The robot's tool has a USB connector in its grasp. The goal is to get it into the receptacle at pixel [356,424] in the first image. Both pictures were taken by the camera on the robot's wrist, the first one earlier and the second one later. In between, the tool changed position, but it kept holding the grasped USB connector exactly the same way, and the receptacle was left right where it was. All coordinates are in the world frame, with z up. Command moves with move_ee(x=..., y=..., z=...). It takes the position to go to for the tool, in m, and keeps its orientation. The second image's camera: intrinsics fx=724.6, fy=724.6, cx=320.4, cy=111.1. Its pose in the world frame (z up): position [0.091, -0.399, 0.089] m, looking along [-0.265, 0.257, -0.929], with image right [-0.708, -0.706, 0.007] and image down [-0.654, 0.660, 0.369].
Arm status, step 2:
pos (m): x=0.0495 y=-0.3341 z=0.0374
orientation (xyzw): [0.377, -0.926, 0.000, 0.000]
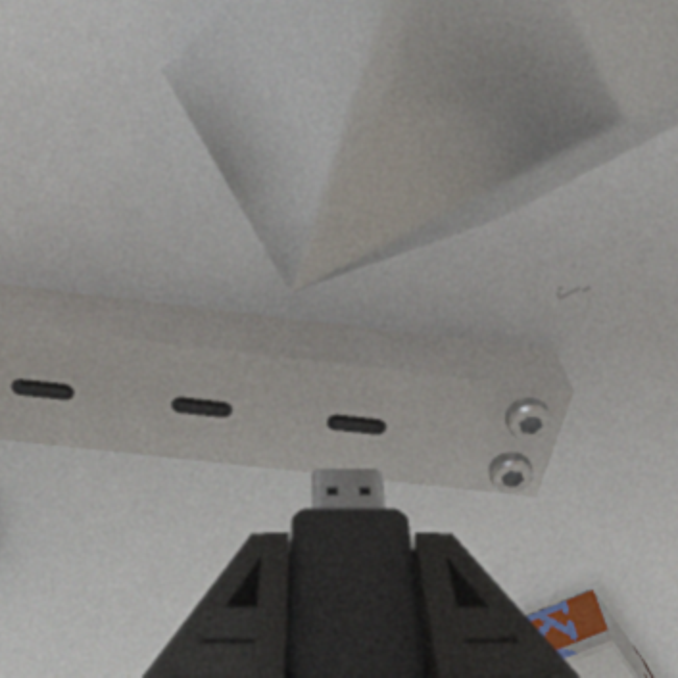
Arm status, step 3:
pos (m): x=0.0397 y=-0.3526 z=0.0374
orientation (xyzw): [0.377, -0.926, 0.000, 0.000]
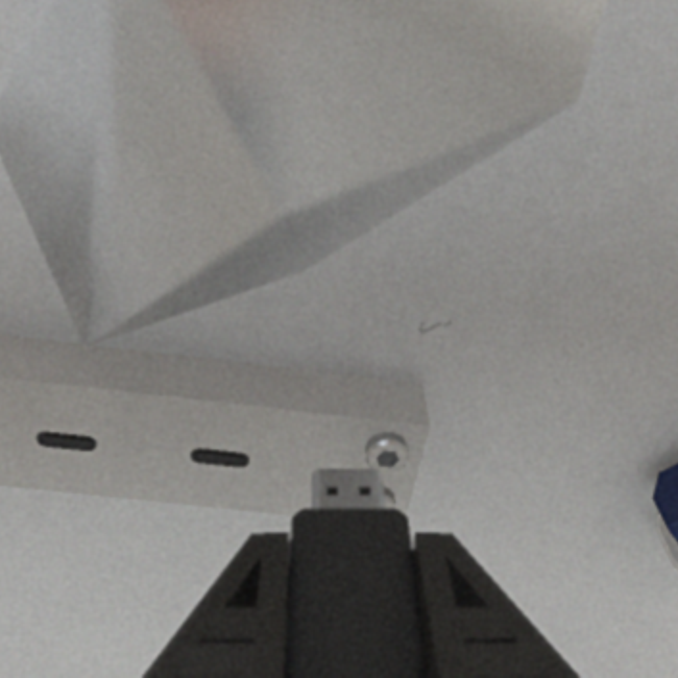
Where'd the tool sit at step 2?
x=0.0495 y=-0.3341 z=0.0374
